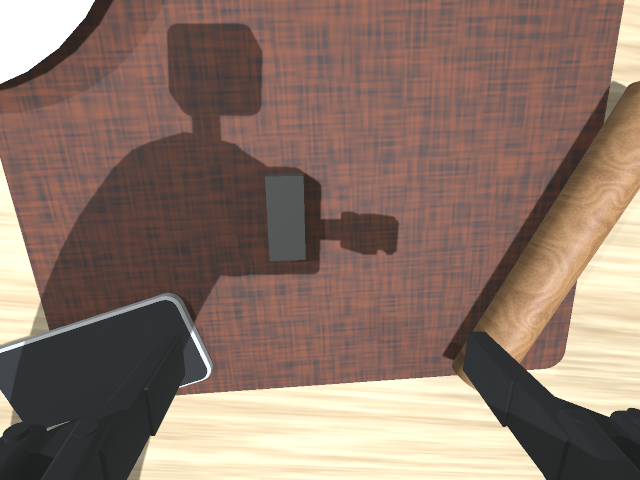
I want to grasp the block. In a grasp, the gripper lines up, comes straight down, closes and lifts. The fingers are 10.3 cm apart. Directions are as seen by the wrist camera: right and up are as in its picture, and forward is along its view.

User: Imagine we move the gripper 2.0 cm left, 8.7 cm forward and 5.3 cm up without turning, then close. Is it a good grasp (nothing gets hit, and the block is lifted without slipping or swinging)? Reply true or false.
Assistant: true
